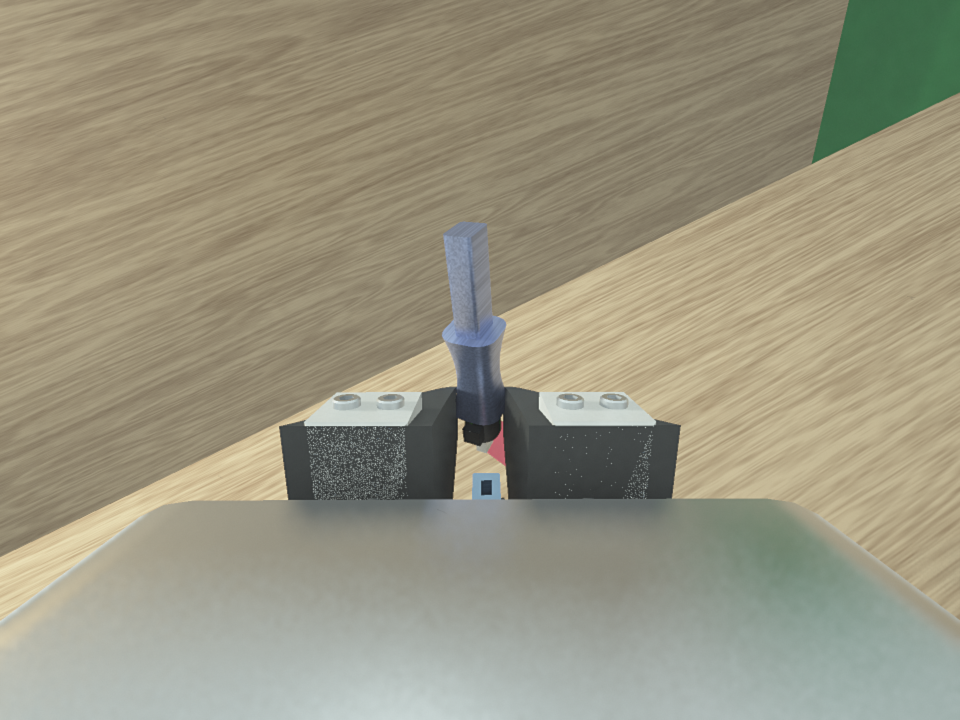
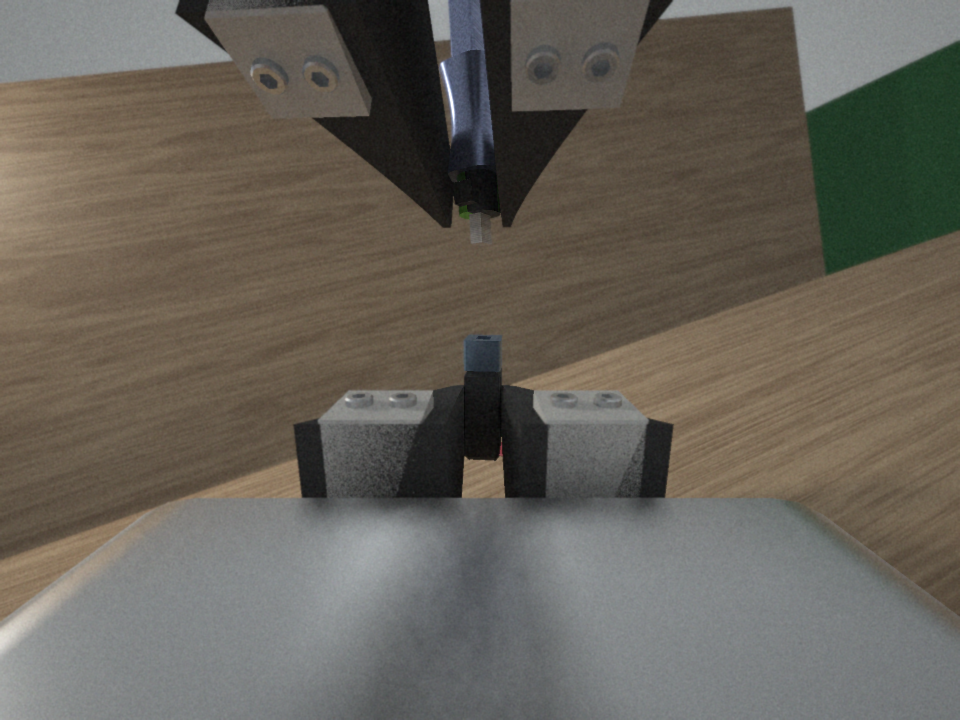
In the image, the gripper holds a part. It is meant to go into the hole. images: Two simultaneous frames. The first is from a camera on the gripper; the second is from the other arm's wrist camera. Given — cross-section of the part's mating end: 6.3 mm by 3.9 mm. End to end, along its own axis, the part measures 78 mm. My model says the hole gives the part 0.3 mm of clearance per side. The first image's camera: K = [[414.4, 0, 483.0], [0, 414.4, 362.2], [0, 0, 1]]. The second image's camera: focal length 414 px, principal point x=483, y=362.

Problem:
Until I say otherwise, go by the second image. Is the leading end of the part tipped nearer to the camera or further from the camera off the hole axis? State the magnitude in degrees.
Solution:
5° nearer
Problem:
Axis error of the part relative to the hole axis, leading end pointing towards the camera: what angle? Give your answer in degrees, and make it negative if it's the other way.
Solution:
5
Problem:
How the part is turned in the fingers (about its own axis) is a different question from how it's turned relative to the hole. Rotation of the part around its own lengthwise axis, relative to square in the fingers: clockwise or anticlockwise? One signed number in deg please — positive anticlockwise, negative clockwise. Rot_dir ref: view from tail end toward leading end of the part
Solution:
-24
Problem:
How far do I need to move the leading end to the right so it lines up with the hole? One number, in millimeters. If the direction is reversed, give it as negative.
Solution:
0.8
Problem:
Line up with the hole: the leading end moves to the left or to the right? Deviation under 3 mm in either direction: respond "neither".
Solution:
neither
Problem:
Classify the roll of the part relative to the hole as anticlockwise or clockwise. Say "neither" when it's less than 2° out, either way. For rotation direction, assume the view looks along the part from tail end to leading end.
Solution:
Clockwise
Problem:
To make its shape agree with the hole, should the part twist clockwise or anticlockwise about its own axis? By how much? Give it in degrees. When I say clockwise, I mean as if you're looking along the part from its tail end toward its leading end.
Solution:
24° anticlockwise
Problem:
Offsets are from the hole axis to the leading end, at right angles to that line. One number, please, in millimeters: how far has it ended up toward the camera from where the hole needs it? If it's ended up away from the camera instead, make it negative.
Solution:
+1.5 mm
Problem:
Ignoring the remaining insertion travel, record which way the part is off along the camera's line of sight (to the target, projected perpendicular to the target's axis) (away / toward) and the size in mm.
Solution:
Toward, 1.5 mm
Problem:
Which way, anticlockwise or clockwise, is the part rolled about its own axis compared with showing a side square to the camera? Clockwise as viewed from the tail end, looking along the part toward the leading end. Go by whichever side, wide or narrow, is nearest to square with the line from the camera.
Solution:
Clockwise
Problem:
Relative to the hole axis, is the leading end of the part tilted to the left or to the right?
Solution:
Right
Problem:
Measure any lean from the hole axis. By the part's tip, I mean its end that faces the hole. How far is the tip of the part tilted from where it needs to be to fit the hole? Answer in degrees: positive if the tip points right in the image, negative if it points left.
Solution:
+3°
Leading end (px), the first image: x=485, y=446
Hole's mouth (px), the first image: x=486, y=487
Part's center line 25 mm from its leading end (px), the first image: x=480, y=393
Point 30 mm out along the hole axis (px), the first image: x=487, y=440
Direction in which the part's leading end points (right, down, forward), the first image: [0.07, 0.81, 0.59]
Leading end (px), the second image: x=481, y=244
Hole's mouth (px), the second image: x=483, y=337
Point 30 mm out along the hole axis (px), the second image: x=484, y=241
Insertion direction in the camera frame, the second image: [0.00, 0.98, 0.20]
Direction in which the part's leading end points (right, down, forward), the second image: [0.06, 0.99, 0.12]
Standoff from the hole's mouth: 29.0 mm
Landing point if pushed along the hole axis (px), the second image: x=481, y=338
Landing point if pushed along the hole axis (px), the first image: x=484, y=490
